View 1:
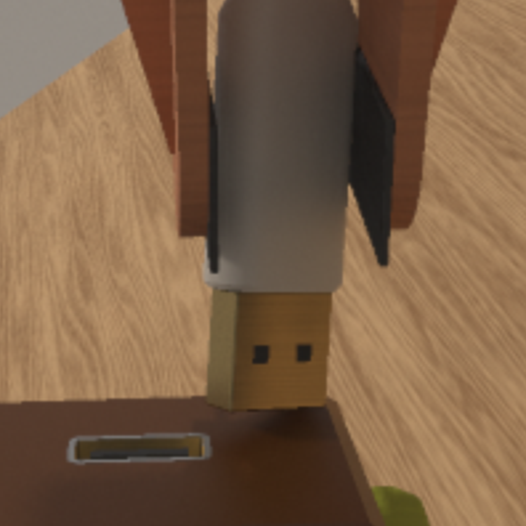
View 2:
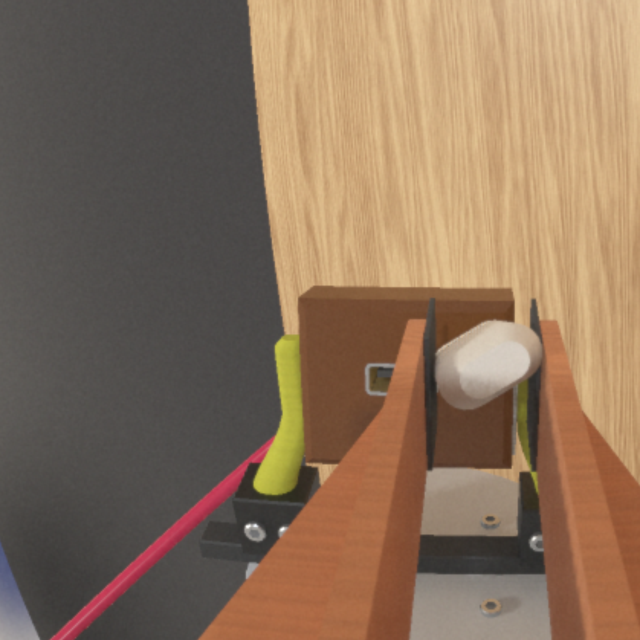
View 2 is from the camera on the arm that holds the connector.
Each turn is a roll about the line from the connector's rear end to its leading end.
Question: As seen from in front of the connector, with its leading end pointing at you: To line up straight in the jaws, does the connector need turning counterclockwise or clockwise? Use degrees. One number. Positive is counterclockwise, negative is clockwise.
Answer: 31
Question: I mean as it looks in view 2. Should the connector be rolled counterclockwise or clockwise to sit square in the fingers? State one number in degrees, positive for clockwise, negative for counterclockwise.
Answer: 31
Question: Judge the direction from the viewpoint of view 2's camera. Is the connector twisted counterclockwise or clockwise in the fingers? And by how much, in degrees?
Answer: Counterclockwise, 31°
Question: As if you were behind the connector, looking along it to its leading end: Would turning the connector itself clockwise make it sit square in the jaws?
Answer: Yes
